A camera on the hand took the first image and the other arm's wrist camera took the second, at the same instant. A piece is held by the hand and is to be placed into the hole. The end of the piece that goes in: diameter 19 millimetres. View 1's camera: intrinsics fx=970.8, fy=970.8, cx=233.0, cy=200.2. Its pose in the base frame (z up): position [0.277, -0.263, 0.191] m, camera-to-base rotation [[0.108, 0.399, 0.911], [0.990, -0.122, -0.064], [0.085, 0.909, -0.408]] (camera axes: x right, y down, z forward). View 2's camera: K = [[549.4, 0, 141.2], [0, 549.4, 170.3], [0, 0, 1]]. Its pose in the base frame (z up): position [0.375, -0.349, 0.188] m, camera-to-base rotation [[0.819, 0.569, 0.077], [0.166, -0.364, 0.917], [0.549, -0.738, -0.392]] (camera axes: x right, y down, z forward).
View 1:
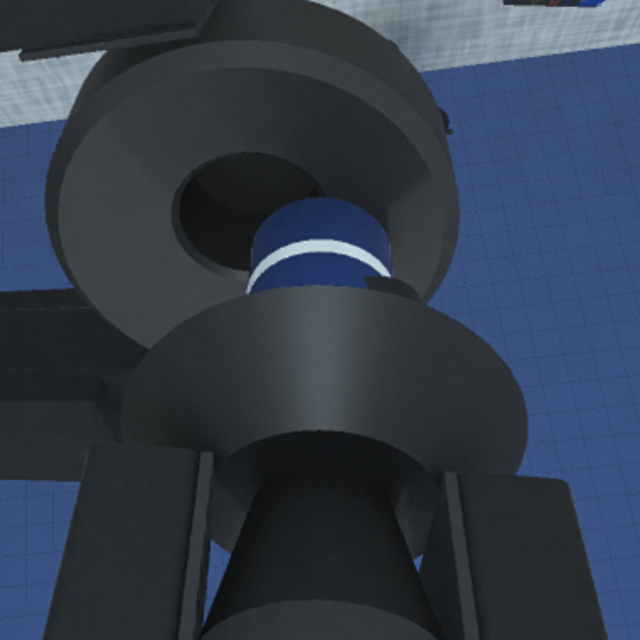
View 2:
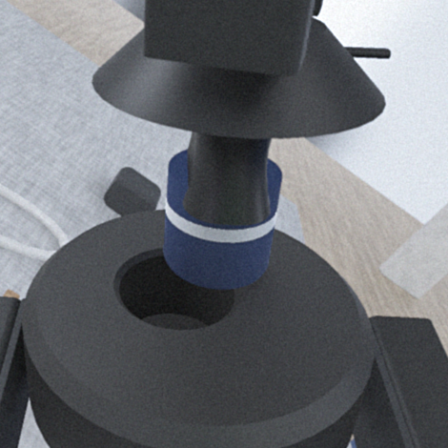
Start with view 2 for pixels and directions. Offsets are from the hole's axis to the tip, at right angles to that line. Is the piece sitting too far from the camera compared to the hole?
Yes
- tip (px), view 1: (320, 251)
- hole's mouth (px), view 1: (250, 219)
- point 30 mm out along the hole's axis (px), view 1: (235, 381)
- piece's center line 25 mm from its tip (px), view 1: (321, 384)
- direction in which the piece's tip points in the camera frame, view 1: [0.07, -0.58, 0.81]
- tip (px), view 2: (215, 257)
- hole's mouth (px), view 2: (177, 284)
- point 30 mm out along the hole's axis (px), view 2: (188, 119)
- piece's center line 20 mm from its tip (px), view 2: (225, 158)
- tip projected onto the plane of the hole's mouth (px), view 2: (215, 258)
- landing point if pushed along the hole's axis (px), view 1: (320, 250)
